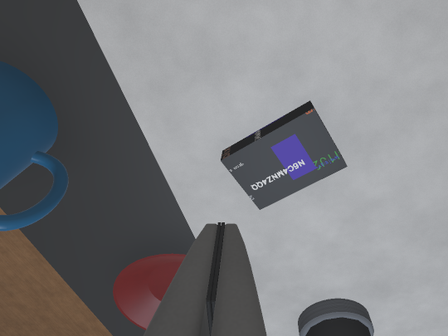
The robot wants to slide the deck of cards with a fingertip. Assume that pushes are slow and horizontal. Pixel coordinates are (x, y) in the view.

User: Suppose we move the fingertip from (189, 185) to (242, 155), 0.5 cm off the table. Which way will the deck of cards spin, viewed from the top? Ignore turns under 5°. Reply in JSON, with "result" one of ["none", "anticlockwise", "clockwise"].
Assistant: {"result": "clockwise"}
